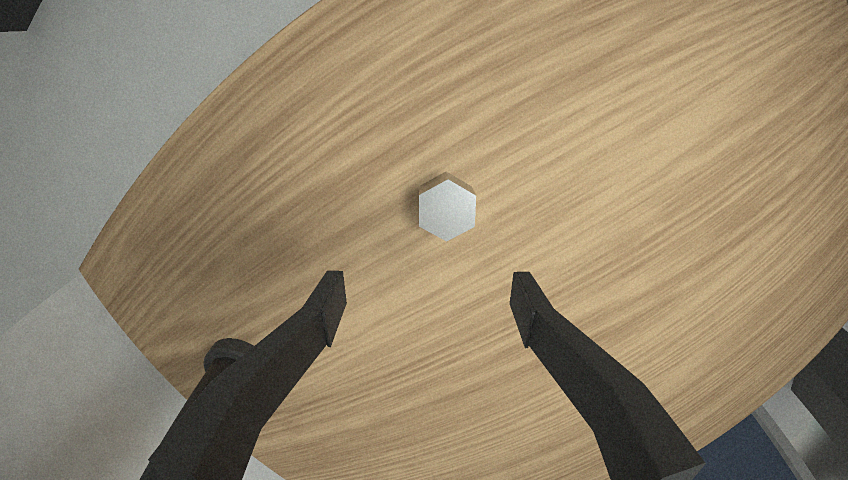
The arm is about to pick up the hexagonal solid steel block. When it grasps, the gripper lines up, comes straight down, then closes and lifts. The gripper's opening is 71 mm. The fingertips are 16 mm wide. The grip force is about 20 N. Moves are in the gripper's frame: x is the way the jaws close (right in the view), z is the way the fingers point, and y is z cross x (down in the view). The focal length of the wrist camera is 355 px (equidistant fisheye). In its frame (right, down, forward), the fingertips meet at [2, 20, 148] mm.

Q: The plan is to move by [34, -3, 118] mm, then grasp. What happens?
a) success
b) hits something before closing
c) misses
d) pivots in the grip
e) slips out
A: b
